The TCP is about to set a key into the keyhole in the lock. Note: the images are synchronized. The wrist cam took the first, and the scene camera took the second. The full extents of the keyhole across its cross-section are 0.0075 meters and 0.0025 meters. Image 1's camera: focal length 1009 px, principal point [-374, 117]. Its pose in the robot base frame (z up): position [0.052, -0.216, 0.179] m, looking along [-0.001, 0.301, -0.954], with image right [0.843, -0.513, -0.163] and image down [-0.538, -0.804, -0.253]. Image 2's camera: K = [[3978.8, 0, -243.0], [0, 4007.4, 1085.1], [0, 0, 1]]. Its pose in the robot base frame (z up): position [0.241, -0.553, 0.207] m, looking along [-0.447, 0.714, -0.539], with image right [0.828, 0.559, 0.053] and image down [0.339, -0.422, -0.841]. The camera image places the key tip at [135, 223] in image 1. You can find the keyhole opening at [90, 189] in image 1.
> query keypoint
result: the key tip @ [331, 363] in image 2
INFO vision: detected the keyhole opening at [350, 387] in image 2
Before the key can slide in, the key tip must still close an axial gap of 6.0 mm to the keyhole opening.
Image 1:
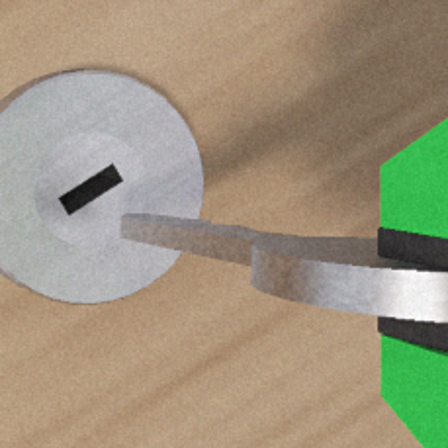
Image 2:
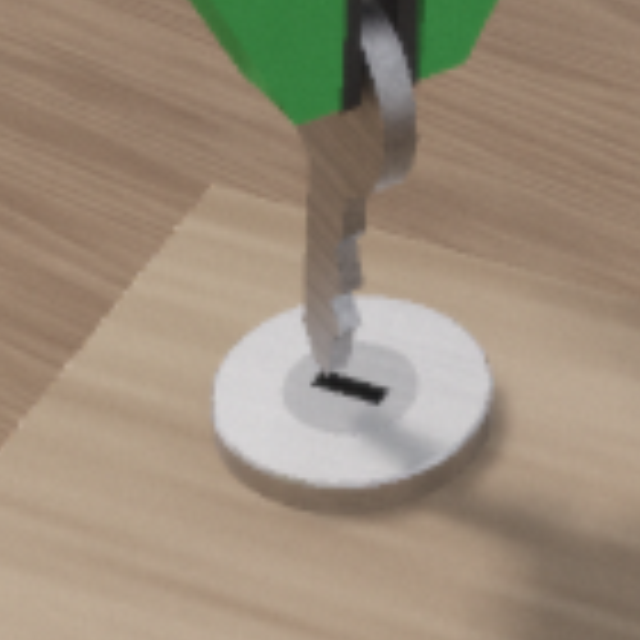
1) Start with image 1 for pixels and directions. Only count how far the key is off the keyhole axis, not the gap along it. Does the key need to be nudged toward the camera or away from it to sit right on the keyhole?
Toward it
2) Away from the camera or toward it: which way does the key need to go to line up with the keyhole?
toward
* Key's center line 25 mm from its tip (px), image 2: [340, 159]
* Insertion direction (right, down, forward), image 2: [0.16, 0.62, 0.77]
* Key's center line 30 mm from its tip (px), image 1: [364, 267]
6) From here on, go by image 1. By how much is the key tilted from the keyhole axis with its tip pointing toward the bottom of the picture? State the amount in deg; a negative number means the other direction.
4
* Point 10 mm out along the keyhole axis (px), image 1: [138, 202]
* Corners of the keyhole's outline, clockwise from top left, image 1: [57, 197], [112, 162], [123, 180], [68, 216]
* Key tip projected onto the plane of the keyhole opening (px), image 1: [106, 214]
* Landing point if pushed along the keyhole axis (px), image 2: [334, 411]
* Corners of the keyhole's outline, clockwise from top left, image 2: [322, 369], [391, 389], [379, 406], [309, 385]
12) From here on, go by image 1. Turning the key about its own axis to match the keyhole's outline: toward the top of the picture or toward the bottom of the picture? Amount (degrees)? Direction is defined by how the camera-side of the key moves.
Down, 33°
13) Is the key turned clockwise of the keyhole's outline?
Yes.
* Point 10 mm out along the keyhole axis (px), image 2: [345, 308]
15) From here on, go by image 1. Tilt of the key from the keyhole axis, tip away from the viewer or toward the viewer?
Toward
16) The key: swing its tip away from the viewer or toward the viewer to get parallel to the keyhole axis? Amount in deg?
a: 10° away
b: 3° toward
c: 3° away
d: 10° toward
c
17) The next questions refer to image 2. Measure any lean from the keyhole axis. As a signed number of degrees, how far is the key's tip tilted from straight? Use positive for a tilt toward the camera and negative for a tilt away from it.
-2°
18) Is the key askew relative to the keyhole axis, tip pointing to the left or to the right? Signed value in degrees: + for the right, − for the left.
-5
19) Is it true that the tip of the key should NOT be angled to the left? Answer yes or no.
yes
